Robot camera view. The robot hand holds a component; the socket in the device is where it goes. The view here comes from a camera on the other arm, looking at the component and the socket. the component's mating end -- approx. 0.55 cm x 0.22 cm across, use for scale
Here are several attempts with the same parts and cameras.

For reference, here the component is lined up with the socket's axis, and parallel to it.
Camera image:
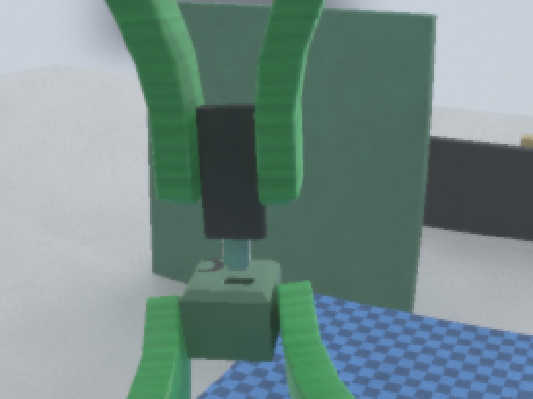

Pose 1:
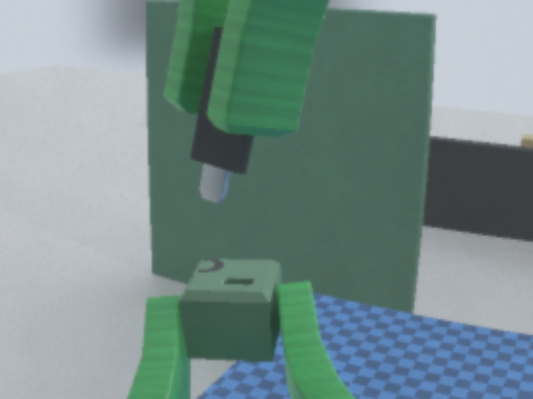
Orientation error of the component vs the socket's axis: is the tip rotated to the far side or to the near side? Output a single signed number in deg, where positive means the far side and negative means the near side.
-3
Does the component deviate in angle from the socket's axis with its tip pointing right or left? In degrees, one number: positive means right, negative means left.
-14
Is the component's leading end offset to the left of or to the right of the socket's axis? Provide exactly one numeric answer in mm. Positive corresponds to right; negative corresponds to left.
-4
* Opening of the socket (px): (238, 281)
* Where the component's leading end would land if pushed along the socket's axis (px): (217, 280)

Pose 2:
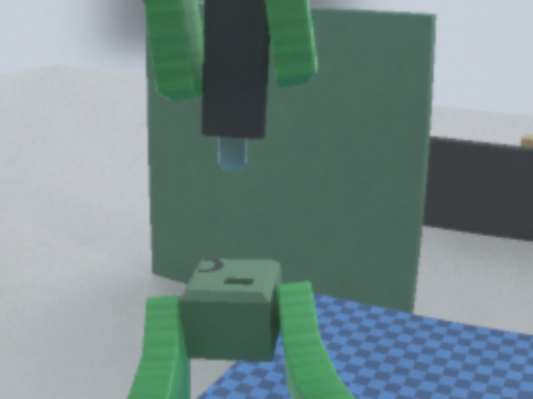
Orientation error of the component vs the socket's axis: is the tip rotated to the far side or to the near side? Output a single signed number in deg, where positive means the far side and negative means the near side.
+5
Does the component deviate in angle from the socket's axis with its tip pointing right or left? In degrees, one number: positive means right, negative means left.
-5
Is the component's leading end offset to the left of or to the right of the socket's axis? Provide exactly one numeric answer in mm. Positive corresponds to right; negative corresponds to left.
0
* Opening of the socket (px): (238, 281)
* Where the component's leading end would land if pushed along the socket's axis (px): (238, 280)

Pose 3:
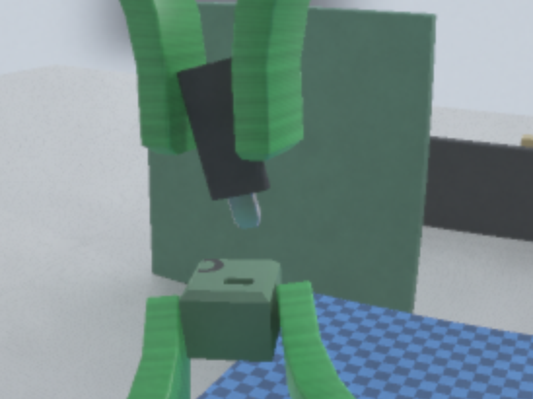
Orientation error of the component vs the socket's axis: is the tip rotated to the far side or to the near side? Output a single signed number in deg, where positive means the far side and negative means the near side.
-4
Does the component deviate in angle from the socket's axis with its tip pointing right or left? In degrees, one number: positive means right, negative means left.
+12
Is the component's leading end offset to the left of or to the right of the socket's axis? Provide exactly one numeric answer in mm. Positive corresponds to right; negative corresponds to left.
+3
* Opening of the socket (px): (238, 281)
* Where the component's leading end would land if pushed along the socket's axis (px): (252, 277)

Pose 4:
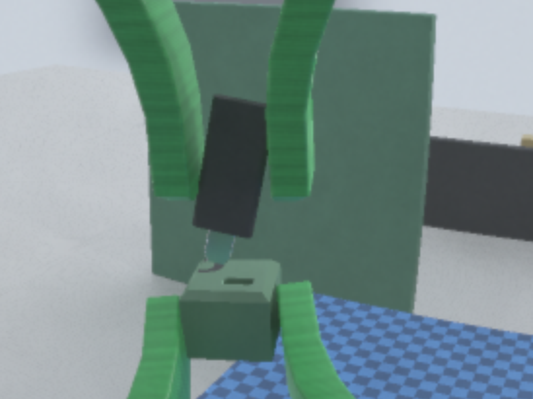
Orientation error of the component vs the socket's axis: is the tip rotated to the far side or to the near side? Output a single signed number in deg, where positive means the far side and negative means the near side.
+2
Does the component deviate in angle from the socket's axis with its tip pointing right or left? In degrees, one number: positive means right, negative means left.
-13
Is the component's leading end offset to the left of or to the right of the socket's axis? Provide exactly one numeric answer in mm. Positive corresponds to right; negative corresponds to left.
-4
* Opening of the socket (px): (238, 281)
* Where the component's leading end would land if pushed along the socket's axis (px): (218, 281)

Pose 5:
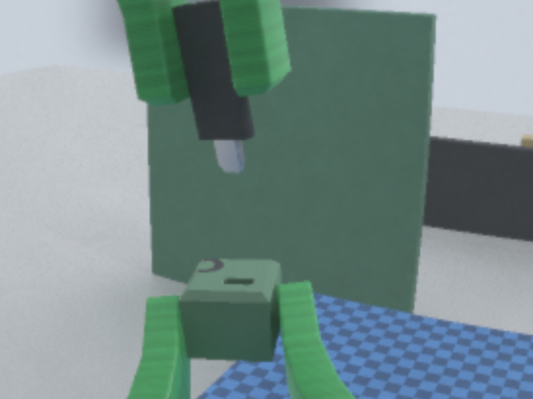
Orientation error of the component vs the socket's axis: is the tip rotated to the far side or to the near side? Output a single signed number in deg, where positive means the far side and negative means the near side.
+4
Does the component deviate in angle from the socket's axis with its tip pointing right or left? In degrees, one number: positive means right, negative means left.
+8
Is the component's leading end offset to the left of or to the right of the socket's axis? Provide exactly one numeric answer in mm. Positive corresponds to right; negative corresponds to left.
0
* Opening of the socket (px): (238, 281)
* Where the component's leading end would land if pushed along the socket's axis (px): (240, 277)

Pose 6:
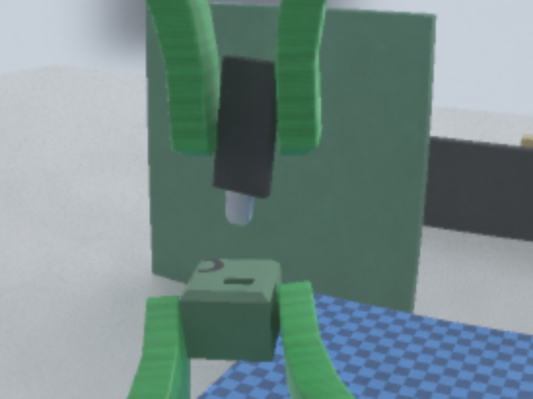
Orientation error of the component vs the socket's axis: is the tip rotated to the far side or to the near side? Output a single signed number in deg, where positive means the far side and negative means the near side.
+2
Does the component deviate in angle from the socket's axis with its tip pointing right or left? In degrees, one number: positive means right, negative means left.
-8
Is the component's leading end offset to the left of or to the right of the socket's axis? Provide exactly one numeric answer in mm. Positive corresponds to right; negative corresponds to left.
+1
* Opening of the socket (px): (238, 281)
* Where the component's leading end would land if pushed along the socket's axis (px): (241, 274)

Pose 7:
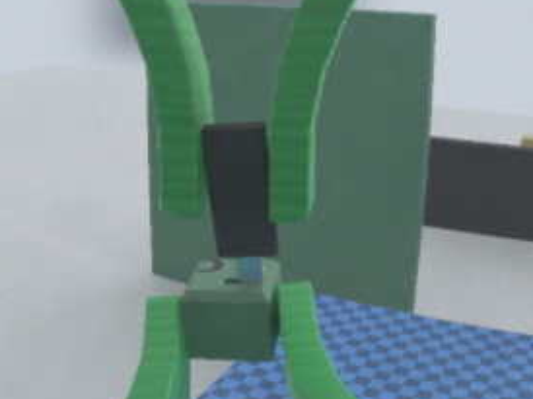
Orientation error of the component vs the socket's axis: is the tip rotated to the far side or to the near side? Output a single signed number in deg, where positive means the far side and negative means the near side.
+6
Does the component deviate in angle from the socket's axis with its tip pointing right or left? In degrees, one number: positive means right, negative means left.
+4
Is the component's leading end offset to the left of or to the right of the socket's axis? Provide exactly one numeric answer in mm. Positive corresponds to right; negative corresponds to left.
+3
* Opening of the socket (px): (238, 281)
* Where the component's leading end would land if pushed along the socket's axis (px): (252, 284)
